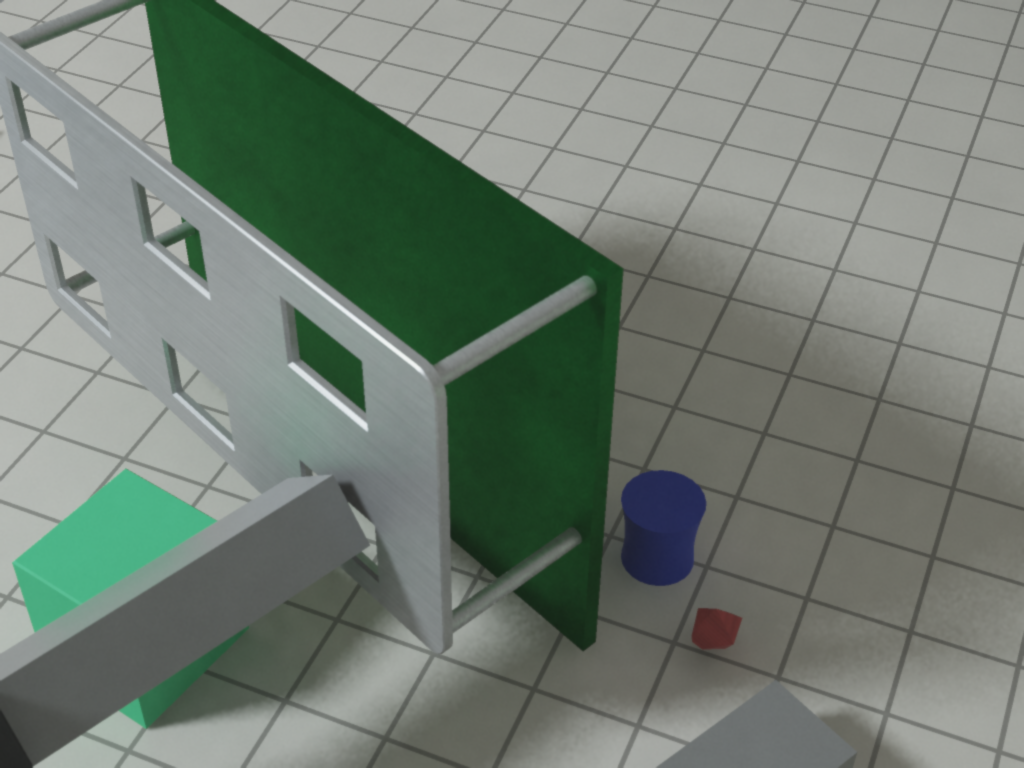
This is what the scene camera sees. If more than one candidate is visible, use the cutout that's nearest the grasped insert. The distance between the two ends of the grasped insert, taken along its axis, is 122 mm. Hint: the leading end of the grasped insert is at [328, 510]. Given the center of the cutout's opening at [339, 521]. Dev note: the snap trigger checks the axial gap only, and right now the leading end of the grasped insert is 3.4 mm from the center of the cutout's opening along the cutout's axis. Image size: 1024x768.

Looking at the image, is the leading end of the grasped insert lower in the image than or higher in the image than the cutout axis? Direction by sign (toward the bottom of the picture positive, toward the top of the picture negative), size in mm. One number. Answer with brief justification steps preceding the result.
Tip at [328, 510], cutout at [339, 521]
Gap along the axis ≈ 3.4 mm
Pushed straight in, it lands at [338, 504]
Its miss has a component of 14.3 px toward the top of the picture
Scale that way ≈ 3.88 px/mm
Offset = 14.3 / 3.88 = 3.7 mm
=> -3.7

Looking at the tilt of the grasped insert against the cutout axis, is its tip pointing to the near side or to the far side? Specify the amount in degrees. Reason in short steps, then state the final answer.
Tip at [328, 510]
50 mm back along its center line: [161, 616]
If it were straight, that would be at [161, 615]
The difference has a component of 1.2 px to the far side
At about 1.11 px/mm, that's 1.2 / 1.11 = 1.1 mm
Its tail end leans asin(1.1 / 50) = 1° that way, so its tip points to the near side
=> near side, 1 degree

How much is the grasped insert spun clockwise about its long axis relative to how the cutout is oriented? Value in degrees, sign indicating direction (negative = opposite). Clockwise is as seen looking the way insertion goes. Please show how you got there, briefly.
Across its tip, its midline runs from [309, 476] to [346, 545]
Matched to the cutout, that would run from [324, 484] to [331, 536]
So it's rolled about 41° counterclockwise
=> -41

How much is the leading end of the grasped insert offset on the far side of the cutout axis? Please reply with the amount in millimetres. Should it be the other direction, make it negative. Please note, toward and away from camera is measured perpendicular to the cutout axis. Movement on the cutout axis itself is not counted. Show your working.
Tip at [328, 510], cutout at [339, 521]
Gap along the axis ≈ 3.4 mm
Pushed straight in, it lands at [338, 504]
Its miss has a component of 8.9 px to the near side
Scale that way ≈ 1.47 px/mm
Offset = 8.9 / 1.47 = 6.1 mm
=> -6.1

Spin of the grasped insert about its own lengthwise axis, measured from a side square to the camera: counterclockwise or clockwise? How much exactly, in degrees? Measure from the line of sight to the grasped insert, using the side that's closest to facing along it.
clockwise, 12 degrees

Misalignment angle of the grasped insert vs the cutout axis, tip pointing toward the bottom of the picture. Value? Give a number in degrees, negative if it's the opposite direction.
0

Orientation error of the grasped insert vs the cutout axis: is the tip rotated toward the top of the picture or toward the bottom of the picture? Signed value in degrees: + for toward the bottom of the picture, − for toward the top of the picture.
0

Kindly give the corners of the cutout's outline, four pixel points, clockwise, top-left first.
[301, 463], [372, 526], [376, 578], [307, 516]

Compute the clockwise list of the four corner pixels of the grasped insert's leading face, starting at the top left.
[288, 478], [333, 474], [370, 545], [323, 544]

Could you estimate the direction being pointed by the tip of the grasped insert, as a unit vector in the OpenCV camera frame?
[0.74, -0.47, 0.48]

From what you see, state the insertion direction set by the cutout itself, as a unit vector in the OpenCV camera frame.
[0.74, -0.46, 0.50]
